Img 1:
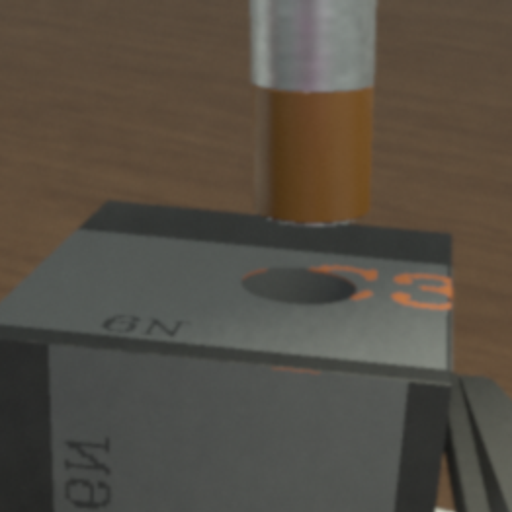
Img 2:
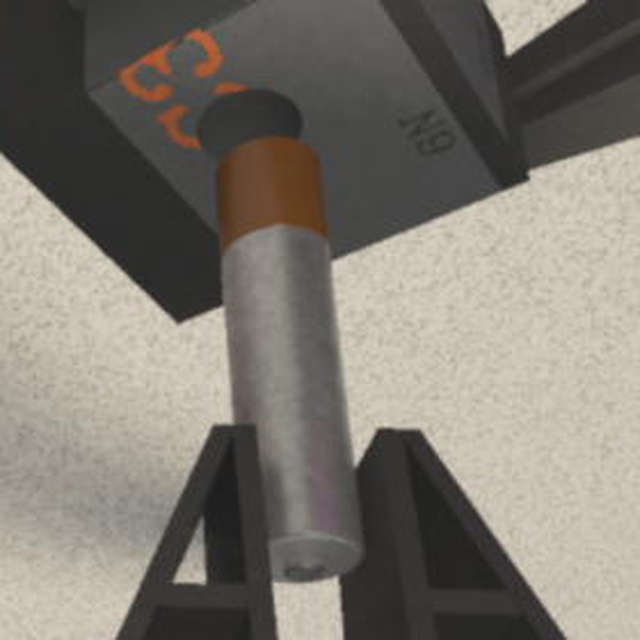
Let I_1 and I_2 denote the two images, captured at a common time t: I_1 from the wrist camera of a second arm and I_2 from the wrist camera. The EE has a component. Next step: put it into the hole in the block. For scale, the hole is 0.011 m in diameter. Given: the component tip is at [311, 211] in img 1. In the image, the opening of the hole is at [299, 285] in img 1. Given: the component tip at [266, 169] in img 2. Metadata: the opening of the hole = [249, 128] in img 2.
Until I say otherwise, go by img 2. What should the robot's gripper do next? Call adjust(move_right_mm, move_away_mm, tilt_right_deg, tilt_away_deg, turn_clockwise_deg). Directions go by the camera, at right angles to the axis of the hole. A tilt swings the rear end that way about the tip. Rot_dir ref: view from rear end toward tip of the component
adjust(-1.5, 1.7, -1, -3, 0)
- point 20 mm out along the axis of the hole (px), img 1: [313, 66]
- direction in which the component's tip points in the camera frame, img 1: [-0.02, 0.90, 0.44]
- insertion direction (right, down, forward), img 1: [-0.08, 0.89, 0.45]
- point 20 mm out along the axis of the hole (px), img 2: [257, 277]
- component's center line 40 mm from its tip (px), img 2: [299, 521]
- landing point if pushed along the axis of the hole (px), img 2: [262, 114]
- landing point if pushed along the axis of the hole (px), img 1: [306, 293]
